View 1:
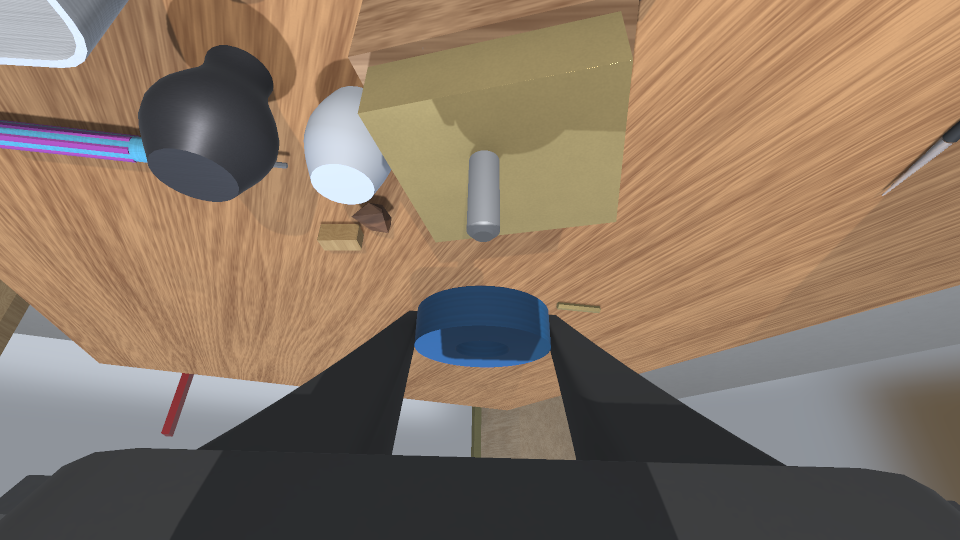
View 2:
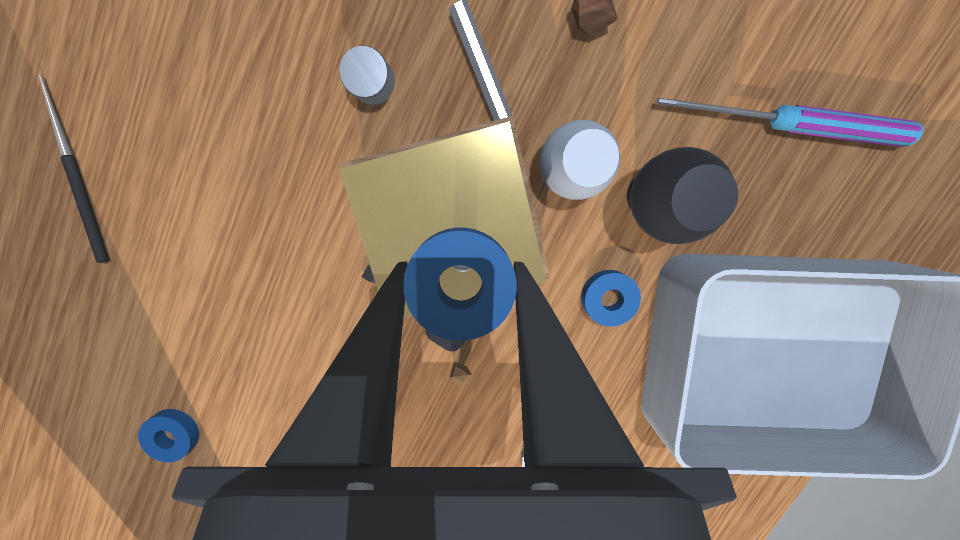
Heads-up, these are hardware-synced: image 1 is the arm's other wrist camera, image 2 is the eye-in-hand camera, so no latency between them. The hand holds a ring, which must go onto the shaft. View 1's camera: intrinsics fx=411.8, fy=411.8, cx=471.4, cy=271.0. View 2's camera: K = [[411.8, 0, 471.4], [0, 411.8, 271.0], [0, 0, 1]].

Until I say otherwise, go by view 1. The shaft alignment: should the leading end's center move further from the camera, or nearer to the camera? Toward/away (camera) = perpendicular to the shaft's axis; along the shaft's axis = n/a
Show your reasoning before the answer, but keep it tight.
Leading end at (482, 313), shaft at (483, 236)
Gap along the axis ≈ 24.1 mm
Pushed straight on, it lands at (483, 233)
Its miss has a component of 3.2 px nearer to the camera
Scale that way ≈ 1.93 px/mm
Offset = 3.2 / 1.93 = 1.7 mm
Answer: further
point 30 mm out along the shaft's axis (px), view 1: (481, 337)
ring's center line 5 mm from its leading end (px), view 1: (482, 332)
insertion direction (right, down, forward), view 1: [0.02, -0.88, 0.47]
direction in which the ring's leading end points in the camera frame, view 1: [0.02, -0.88, 0.47]
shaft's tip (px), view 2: (462, 260)
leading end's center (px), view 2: (460, 279)
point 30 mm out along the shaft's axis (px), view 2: (460, 279)
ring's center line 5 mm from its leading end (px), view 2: (460, 283)
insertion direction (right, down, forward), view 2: [0.00, -0.21, 0.98]
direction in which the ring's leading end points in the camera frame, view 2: [0.00, -0.21, 0.98]
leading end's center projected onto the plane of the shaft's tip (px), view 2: (462, 264)

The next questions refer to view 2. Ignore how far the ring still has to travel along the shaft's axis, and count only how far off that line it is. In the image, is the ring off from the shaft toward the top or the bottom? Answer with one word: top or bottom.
bottom

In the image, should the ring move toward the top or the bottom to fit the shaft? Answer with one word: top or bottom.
top
